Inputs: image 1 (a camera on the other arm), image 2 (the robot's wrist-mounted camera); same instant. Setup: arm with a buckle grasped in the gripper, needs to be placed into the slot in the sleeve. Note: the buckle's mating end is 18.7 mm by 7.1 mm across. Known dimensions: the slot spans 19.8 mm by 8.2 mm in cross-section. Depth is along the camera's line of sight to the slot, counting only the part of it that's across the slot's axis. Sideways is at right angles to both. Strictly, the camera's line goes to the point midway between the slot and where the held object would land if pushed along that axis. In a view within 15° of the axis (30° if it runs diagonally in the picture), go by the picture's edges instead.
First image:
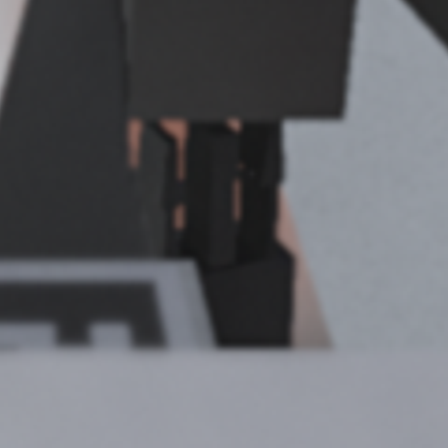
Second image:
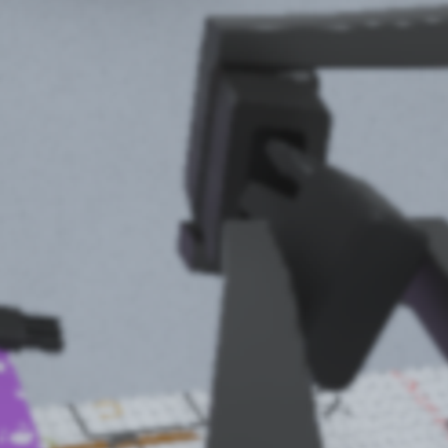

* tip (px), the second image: [264, 200]
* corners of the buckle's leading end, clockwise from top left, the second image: [271, 138], [312, 159], [257, 260], [215, 241]
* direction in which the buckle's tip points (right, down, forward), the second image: [-0.17, -0.22, 0.96]
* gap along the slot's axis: 6.8 mm
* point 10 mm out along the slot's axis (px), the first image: [219, 150]
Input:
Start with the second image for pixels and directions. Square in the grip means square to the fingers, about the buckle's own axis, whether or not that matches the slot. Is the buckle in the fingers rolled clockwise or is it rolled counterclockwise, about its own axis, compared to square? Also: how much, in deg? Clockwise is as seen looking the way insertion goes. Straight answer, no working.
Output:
29 deg clockwise
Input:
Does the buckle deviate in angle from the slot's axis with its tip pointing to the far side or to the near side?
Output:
near side
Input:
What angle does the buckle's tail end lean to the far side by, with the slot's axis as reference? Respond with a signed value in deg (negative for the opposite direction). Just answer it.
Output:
+5
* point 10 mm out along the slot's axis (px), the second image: [280, 214]
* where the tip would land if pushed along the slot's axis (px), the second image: [258, 185]
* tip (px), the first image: [211, 118]
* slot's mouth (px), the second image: [271, 192]
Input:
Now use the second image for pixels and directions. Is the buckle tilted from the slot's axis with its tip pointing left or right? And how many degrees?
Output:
9 deg left
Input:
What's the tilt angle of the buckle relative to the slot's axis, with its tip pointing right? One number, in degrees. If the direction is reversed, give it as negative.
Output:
-9
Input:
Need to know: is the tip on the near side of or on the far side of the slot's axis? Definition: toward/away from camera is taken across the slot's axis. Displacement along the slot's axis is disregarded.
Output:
near side
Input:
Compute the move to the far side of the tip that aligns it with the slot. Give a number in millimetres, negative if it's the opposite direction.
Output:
+1.7
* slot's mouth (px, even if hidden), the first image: [224, 83]
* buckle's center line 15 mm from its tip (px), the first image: [208, 227]
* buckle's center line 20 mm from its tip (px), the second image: [309, 250]
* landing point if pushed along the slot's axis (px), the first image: [215, 73]
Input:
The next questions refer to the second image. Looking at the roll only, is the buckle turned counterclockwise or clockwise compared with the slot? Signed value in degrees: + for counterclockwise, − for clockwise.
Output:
-22
